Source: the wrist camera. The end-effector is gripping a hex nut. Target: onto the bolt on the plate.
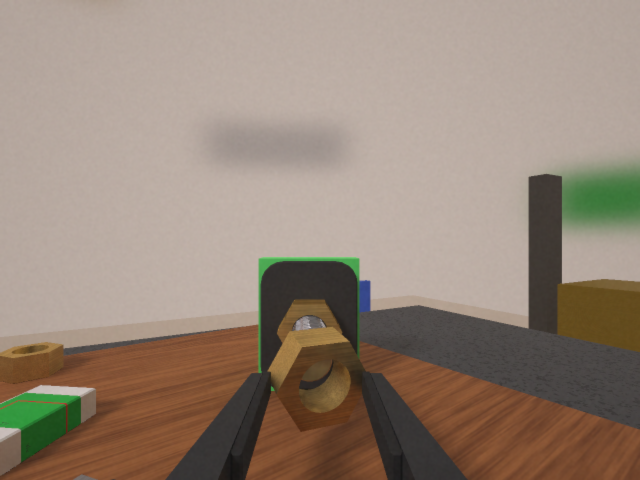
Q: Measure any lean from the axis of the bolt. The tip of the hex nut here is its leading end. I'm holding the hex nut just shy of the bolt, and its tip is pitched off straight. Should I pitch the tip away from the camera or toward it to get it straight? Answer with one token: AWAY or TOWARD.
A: AWAY
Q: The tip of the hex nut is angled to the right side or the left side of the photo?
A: It is angled to the left side.
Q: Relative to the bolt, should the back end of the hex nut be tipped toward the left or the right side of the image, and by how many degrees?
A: Toward the left side, 18.1 degrees
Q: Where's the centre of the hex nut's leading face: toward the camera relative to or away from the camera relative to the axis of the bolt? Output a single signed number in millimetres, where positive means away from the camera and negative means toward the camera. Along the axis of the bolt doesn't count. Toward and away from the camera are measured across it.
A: 0.0
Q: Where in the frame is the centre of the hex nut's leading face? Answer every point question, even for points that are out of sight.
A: [310, 366]
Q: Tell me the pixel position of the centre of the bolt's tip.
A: [310, 359]
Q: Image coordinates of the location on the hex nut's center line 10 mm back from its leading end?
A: [321, 380]
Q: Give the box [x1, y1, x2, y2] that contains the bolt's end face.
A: [289, 339, 330, 380]
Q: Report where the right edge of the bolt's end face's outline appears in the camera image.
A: [331, 359]
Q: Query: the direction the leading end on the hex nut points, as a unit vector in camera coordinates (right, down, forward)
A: [-0.34, -0.10, 0.94]
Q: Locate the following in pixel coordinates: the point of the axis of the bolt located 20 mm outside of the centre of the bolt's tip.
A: [310, 383]
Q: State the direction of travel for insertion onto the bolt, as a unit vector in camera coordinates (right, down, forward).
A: [-0.02, 0.00, 1.00]
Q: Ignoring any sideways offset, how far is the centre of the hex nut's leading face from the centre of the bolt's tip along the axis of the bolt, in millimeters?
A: 5.9 mm
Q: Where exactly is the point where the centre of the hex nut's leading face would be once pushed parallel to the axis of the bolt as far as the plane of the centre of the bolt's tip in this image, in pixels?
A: [310, 360]
